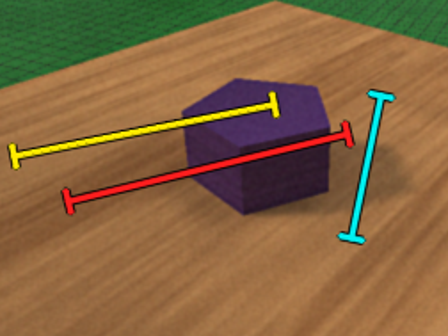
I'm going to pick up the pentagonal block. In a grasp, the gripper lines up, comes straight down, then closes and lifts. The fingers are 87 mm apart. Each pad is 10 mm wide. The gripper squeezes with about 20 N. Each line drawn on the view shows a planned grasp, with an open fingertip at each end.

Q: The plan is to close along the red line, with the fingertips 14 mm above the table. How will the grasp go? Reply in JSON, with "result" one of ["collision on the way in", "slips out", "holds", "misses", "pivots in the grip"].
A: {"result": "holds"}
